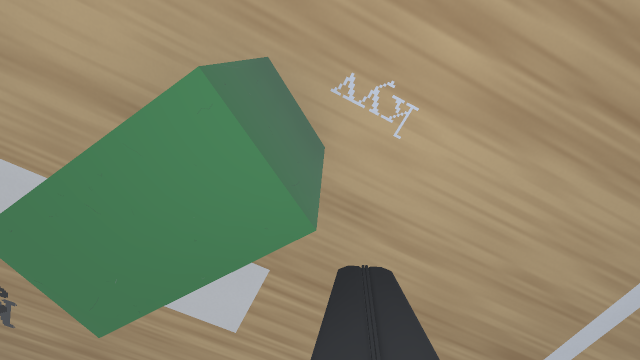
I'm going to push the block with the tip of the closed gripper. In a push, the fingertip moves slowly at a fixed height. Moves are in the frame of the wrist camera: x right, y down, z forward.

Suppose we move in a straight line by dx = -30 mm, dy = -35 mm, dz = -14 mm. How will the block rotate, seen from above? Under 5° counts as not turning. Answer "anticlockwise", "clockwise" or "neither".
anticlockwise
